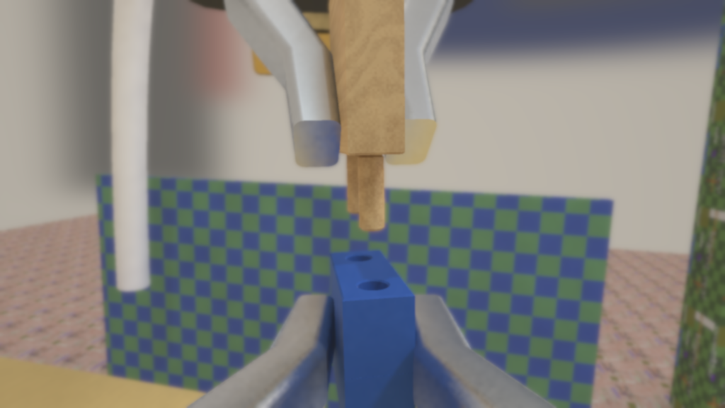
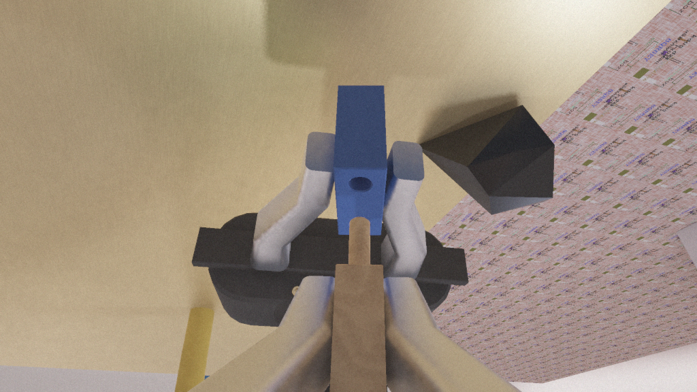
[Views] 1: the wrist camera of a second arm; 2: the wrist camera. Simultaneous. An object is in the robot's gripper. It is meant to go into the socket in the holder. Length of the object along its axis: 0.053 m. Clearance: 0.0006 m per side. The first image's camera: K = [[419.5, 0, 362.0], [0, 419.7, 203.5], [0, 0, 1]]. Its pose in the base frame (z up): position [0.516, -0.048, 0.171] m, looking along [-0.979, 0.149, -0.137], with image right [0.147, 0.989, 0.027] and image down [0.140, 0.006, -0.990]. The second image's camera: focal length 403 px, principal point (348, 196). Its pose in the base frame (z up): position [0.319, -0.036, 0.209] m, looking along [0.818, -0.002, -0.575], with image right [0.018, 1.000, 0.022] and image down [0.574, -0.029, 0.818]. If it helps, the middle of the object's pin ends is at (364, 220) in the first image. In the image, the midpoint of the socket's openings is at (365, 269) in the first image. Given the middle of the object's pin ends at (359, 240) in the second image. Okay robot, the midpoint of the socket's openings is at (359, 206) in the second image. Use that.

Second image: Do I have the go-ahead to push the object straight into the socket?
Yes. It's lined up and straight, so slide it straight in.

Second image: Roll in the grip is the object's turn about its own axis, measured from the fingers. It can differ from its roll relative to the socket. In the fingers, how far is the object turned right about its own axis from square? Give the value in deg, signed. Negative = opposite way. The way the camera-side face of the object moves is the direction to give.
0

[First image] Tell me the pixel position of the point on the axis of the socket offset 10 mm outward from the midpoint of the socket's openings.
(364, 228)

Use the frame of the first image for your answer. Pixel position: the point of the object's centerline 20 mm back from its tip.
(362, 133)

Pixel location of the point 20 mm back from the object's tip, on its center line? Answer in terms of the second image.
(358, 309)

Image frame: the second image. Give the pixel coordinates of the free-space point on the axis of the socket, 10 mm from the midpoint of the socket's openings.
(359, 234)

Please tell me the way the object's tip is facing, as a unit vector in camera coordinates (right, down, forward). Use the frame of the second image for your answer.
[0.02, -0.82, 0.57]

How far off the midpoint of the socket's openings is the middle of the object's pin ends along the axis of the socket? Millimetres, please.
12 mm

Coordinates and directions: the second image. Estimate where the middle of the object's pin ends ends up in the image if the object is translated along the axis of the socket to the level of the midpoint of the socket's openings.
(359, 206)

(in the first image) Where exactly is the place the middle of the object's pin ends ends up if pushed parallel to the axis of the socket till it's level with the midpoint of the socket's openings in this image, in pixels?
(365, 269)
